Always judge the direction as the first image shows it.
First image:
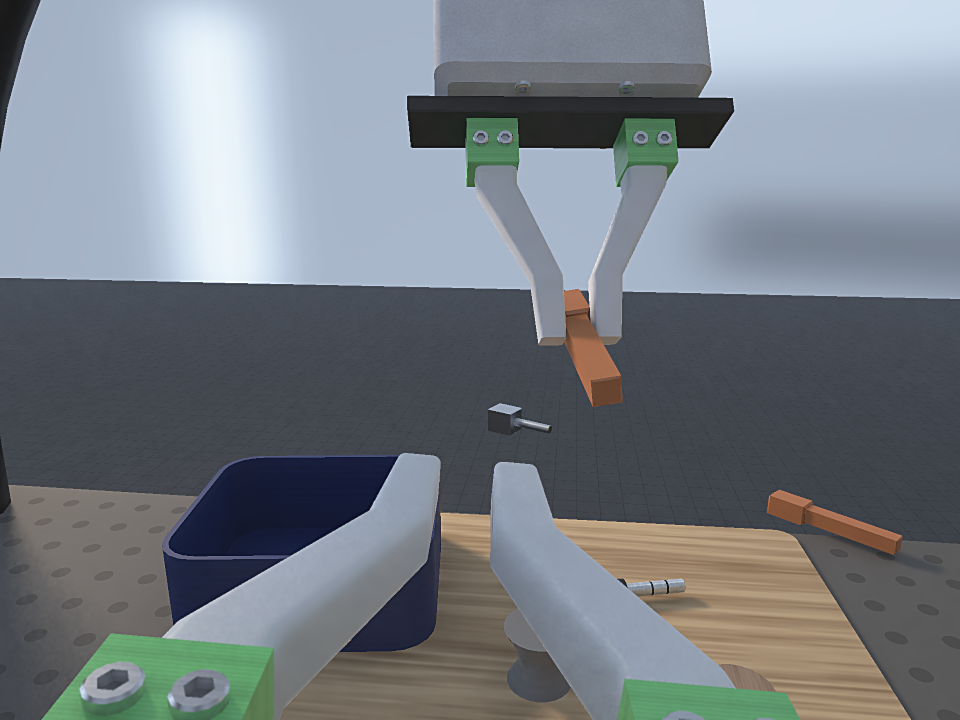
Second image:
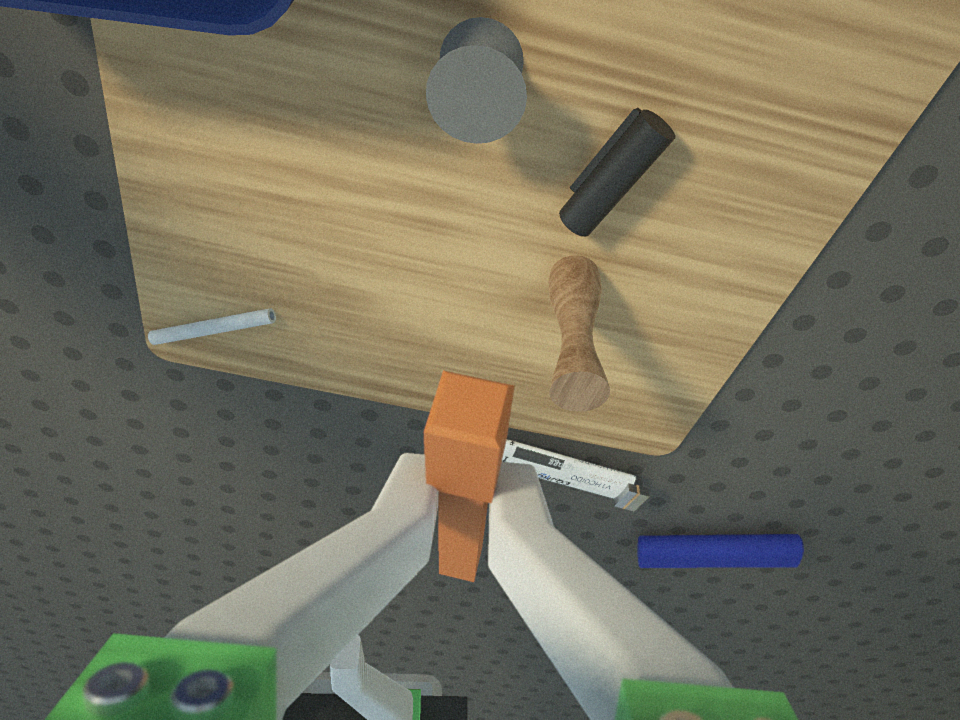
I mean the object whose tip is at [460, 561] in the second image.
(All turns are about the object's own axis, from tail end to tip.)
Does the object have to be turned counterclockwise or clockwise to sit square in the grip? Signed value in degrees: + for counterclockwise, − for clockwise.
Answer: -9
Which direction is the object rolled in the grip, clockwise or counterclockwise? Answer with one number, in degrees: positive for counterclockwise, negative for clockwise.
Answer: 9
